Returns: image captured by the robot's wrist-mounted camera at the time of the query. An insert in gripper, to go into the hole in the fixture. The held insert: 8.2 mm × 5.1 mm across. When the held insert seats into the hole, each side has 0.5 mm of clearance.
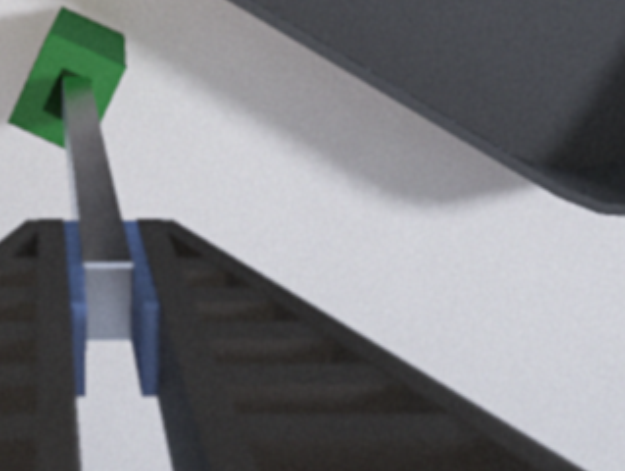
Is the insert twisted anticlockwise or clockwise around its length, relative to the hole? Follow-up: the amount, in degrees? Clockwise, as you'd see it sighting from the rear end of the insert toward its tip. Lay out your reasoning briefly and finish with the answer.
Across its tip, its midline runs from (62, 97) to (89, 97)
Matched to the hole, that would run from (63, 92) to (87, 102)
So it's rolled about 24° anticlockwise
Answer: anticlockwise, 24°

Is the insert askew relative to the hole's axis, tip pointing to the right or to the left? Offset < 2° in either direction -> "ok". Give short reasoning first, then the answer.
Tip at (75, 97)
50 mm back along its center line: (89, 186)
If it were straight, that would be at (60, 173)
The difference has a component of 29.5 px to the right
At about 7.25 px/mm, that's 29.5 / 7.25 = 4.1 mm
Its rear end leans asin(4.1 / 50) = 5° that way, so its tip points to the left
Answer: left

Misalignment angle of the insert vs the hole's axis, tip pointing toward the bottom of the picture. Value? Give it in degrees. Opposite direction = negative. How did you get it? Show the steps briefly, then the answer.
Tip at (75, 97)
50 mm back along its center line: (89, 186)
If it were straight, that would be at (60, 173)
The difference has a component of 12.9 px toward the bottom of the picture
At about 7.08 px/mm, that's 12.9 / 7.08 = 1.8 mm
Its rear end leans asin(1.8 / 50) = 2° that way, so its tip points toward the top of the picture
Answer: -2

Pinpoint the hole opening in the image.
(66, 96)

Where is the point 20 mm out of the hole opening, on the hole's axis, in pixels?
(60, 120)

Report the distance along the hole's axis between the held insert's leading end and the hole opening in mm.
Unclear when looking along the axis: about 0 to 12 mm. A look from the side would settle it.

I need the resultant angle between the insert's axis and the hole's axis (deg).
5°
